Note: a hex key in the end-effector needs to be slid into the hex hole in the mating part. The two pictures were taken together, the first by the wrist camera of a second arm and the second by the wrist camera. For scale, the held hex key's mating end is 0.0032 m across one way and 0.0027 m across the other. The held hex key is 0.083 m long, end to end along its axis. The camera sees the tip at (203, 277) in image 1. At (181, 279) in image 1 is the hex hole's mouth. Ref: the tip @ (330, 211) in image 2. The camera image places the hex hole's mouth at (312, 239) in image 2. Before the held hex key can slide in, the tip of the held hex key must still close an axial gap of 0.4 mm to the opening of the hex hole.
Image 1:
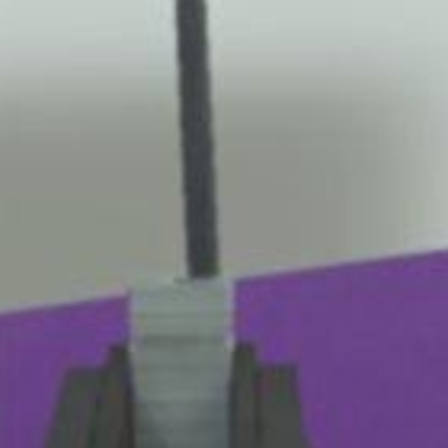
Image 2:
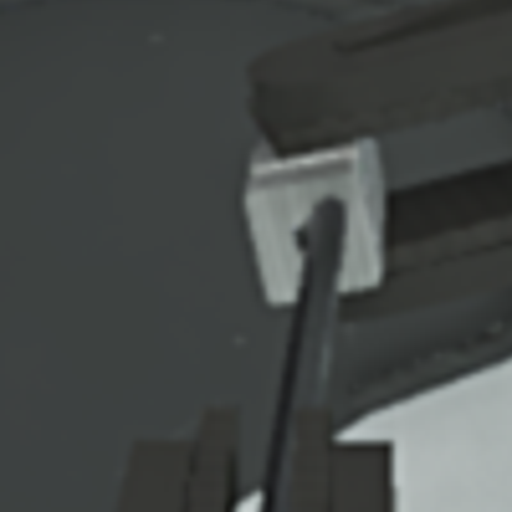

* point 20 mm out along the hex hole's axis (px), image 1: (178, 71)
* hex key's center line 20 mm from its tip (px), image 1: (193, 67)
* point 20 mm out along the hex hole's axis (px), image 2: (302, 331)
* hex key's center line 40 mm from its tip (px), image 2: (295, 432)
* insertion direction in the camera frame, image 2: [0.05, -0.30, 0.95]
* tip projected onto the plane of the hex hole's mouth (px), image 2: (331, 209)
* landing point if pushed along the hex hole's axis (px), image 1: (203, 281)
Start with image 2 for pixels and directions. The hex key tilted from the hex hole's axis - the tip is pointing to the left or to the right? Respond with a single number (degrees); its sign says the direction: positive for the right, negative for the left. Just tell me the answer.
1
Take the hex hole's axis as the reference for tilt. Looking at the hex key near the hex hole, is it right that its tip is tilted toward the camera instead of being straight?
Yes
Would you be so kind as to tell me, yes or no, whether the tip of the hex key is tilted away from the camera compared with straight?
No
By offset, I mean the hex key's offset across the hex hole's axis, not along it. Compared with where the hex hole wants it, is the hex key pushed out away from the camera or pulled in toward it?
Pulled in
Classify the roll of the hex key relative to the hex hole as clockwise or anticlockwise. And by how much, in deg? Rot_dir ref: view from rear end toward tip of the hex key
Unclear from this view: somewhere between 17° clockwise and 14° anticlockwise. I'd look again from closer, or from another side.
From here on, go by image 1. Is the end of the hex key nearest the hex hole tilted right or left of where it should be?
right
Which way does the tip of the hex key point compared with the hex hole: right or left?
Right
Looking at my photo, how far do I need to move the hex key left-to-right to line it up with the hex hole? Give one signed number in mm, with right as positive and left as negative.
-2.1 mm
